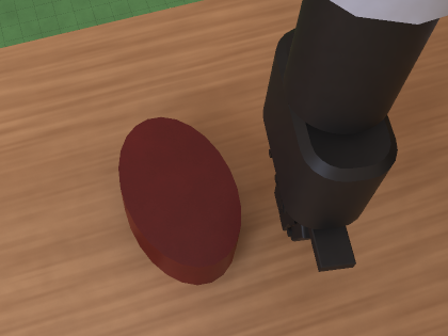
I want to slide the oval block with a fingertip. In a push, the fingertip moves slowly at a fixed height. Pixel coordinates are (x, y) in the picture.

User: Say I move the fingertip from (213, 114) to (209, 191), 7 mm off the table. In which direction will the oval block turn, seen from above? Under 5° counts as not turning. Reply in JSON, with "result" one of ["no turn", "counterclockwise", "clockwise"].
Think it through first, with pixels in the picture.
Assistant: In the picture, it goes mostly down.
The center of mass is at (178, 199). Projected to the push's height, it's at (179, 205).
The push's line passes right of the center of mass.
Pushing down, right of the center of mass, turns it clockwise.
Answer: {"result": "clockwise"}
